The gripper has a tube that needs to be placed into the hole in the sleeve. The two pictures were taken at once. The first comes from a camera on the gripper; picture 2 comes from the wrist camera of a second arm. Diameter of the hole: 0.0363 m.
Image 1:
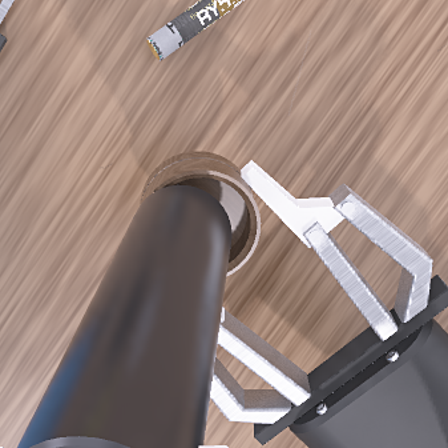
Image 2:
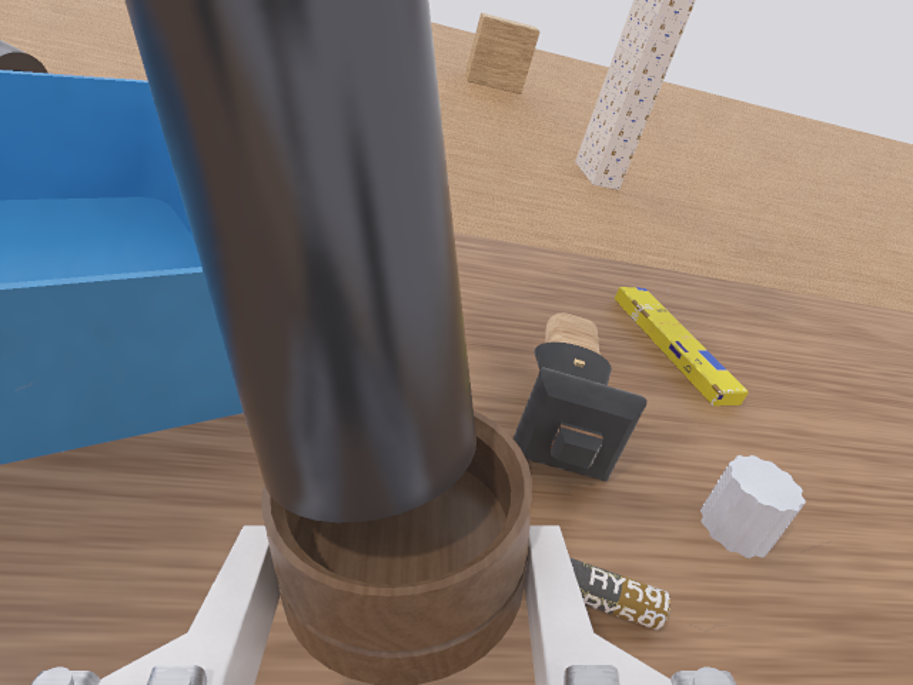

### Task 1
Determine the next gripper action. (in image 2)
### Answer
Swing the tube's back end 5 degrees right and 8 degrees towards the camera, pivoting on its leading end. Shift the tube 4 mm right and 5 mm towards the camera. Then slide it straight in.
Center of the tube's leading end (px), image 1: (181, 233)
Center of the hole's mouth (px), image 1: (199, 229)
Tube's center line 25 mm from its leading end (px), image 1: (172, 263)
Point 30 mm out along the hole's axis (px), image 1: (205, 266)
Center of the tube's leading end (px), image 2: (370, 448)
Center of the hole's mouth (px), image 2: (398, 480)
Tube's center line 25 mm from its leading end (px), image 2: (343, 310)
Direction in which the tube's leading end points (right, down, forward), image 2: [0.10, 0.88, 0.47]
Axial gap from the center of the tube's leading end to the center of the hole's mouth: 3 mm
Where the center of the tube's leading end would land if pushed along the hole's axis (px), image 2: (371, 461)
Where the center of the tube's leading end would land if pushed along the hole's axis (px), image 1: (181, 229)
